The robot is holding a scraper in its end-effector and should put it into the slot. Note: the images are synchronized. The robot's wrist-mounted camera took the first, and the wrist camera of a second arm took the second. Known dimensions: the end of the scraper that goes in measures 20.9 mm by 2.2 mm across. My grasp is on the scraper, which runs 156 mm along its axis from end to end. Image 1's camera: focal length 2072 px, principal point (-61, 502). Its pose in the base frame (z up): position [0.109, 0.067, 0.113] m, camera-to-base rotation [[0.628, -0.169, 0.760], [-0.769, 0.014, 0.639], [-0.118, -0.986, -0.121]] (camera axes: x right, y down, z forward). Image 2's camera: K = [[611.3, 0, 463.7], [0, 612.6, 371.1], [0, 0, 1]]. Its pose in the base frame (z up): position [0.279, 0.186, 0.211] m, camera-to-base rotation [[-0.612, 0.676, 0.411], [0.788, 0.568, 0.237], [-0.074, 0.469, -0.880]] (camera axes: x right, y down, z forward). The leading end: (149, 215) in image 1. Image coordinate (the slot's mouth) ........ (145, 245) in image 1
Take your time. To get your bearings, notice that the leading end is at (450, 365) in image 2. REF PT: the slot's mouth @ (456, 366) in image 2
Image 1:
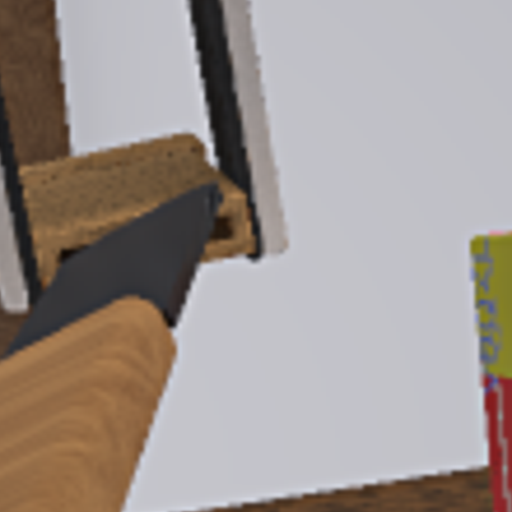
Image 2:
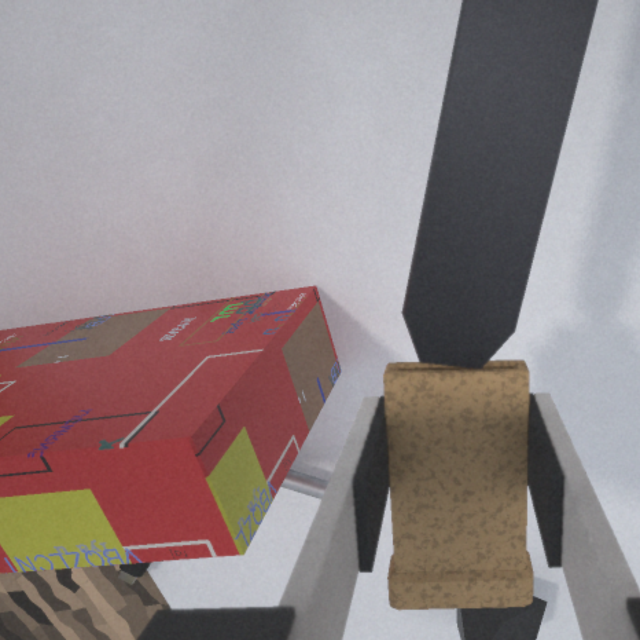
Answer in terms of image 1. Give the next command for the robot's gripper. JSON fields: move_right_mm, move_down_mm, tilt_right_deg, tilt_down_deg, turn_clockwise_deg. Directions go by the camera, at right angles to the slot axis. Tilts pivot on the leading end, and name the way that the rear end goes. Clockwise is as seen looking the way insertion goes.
{"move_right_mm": -0.2, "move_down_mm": 4.0, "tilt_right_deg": 13, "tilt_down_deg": -3, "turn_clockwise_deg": 18}
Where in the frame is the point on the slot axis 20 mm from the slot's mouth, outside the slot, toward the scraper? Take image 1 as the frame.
(166, 275)
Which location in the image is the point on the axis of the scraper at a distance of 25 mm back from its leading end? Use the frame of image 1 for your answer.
(125, 262)
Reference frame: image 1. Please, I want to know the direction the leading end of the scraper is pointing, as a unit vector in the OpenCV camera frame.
[0.20, -0.34, 0.92]
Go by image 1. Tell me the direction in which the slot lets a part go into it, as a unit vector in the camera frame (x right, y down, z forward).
[-0.03, -0.29, 0.96]
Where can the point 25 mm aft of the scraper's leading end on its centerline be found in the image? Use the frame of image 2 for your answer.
(481, 225)
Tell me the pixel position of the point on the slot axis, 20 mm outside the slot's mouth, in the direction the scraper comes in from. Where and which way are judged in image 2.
(454, 258)
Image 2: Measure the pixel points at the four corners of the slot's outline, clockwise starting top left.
(398, 365), (514, 362), (515, 367), (396, 370)
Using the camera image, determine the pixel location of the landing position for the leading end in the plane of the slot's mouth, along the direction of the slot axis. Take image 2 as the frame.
(450, 372)
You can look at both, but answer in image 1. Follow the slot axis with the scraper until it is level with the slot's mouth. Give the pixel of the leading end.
(148, 213)
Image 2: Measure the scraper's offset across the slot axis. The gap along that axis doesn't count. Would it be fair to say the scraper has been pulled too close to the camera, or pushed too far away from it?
pulled
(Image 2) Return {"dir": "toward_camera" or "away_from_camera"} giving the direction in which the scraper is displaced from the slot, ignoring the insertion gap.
{"dir": "toward_camera"}
